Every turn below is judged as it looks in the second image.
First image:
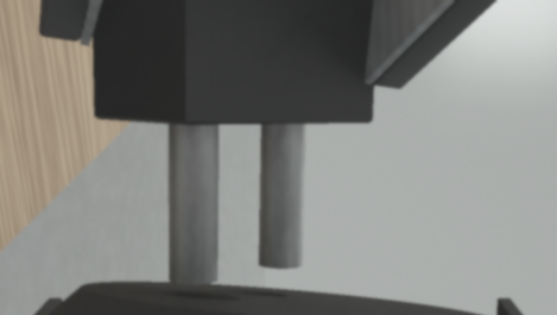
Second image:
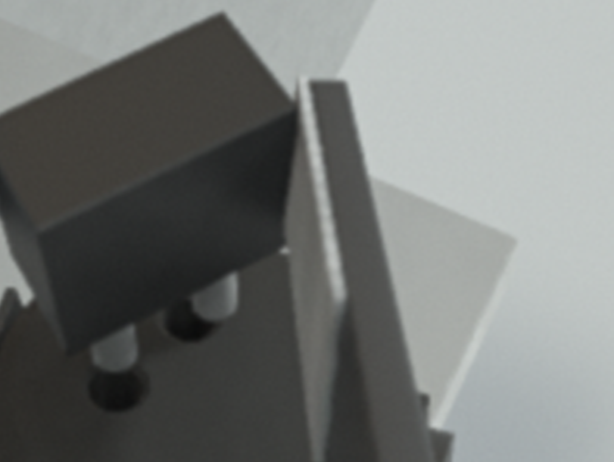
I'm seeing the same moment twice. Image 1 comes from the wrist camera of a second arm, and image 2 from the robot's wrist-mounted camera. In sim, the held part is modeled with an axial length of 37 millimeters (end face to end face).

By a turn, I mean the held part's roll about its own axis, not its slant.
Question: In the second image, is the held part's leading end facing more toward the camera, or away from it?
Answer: Away
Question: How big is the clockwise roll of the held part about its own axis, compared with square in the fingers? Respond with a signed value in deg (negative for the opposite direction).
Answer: -29
